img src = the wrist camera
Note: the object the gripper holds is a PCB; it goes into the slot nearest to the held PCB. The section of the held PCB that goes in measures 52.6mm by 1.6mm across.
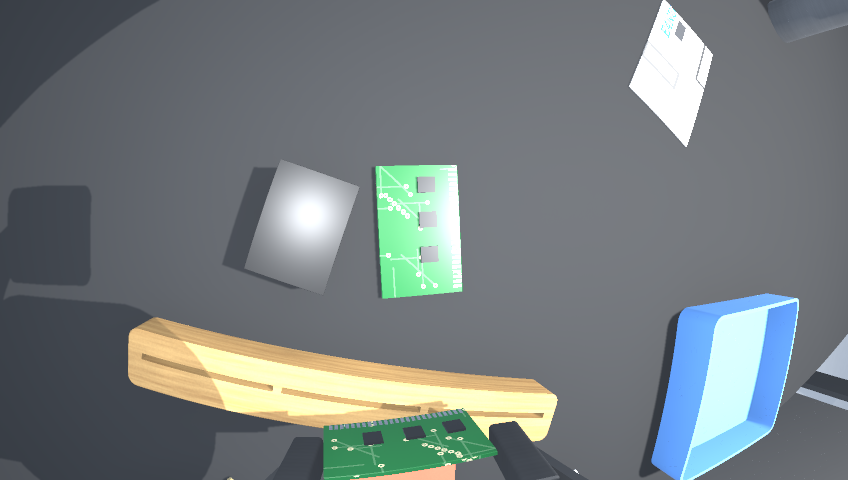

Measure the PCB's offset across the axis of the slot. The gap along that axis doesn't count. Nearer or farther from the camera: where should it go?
nearer

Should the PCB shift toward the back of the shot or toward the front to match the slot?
Toward the front

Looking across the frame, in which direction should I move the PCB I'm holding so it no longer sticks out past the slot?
To the left.

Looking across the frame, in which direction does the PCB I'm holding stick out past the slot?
To the right.

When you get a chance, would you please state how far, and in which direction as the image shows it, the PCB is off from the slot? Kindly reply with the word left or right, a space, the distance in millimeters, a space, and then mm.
right 14 mm

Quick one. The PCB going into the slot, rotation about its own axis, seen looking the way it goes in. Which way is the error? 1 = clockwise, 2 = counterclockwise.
2

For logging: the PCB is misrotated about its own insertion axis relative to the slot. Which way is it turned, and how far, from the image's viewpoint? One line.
counterclockwise 15 degrees

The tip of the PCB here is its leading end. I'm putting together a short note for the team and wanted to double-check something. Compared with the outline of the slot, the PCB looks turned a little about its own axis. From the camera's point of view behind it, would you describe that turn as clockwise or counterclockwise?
Counterclockwise
